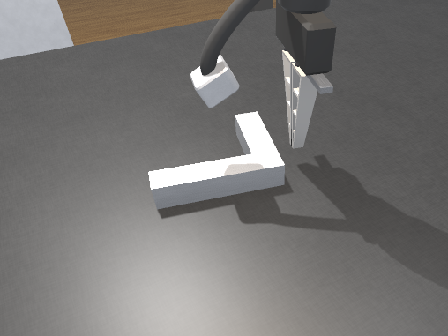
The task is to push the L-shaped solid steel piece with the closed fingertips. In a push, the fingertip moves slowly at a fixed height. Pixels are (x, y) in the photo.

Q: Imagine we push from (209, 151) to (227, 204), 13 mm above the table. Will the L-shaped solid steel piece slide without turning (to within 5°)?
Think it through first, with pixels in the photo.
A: In the photo, it goes mostly down.
The center of mass is at (233, 163).
The push's line passes left of the center of mass.
Pushing down, left of the center of mass, turns it counterclockwise.
Answer: No.
